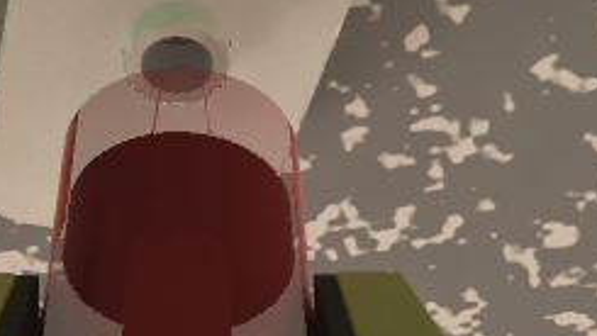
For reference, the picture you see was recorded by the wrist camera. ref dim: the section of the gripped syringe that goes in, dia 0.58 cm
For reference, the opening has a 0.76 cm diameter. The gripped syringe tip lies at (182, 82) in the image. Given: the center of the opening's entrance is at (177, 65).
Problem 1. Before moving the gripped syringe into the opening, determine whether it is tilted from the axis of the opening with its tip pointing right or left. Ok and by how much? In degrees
0°

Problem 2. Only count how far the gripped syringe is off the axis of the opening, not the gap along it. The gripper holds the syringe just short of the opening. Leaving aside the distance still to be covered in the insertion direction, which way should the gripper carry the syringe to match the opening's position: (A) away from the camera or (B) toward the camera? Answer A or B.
B

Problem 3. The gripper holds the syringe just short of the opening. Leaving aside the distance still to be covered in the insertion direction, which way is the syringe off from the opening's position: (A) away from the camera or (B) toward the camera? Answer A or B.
A
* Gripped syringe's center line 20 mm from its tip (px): (179, 224)
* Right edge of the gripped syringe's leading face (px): (204, 82)
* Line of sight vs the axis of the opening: 39°
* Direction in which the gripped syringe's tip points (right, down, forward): [0.02, -0.65, 0.76]
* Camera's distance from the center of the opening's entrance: 12.0 cm
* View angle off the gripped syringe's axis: 40°
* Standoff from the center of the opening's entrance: 1.3 mm
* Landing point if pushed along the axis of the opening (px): (182, 74)
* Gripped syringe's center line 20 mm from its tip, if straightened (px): (179, 224)
